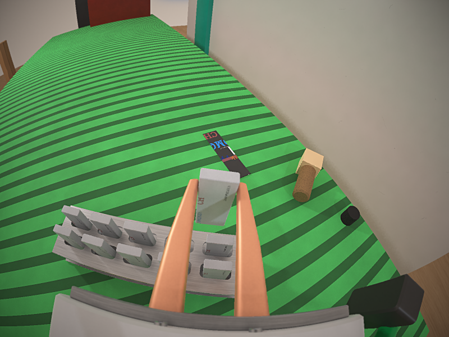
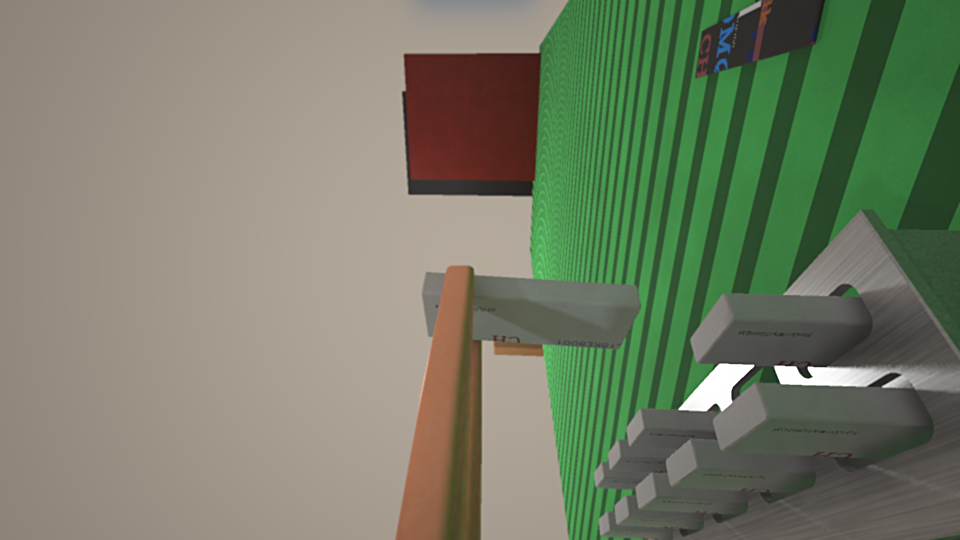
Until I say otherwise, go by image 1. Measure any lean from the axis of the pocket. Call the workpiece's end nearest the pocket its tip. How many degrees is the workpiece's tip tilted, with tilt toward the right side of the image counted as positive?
-3°

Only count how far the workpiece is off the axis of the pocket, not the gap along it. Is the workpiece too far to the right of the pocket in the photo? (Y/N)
Y

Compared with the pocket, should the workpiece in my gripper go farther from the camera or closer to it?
It should go closer to the camera.
